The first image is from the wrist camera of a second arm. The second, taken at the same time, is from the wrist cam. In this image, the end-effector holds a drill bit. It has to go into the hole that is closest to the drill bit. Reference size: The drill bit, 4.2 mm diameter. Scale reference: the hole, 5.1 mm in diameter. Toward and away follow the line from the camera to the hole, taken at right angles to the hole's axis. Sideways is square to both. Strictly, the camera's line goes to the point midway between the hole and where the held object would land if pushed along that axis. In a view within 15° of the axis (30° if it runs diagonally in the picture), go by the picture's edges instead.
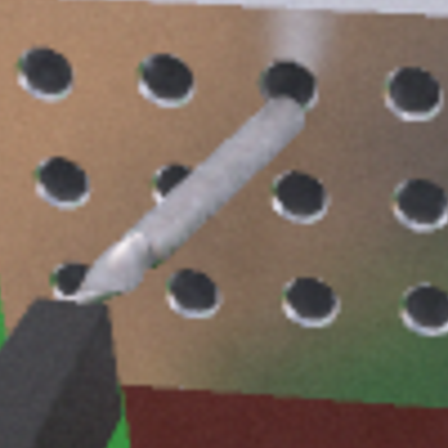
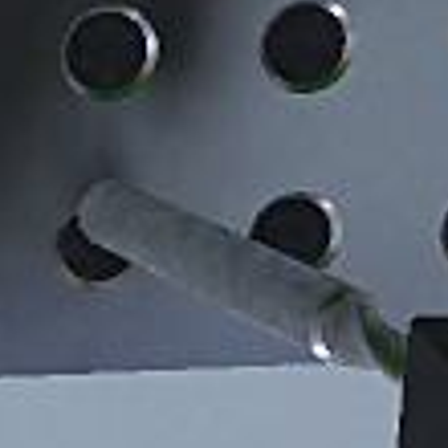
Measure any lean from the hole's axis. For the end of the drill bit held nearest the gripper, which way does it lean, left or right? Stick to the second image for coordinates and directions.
right
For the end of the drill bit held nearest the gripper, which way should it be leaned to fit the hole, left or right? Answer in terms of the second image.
left
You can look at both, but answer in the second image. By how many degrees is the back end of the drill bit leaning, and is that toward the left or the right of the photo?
14°, toward the right.
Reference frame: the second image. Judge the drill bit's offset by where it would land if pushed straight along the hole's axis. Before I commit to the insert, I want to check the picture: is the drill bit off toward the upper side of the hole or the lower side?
It's off toward the upper side in the picture.
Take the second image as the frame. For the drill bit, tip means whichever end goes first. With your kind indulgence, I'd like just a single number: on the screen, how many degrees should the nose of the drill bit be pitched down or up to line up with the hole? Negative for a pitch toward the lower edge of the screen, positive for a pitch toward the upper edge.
+2°
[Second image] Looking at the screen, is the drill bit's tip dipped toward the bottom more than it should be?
Yes
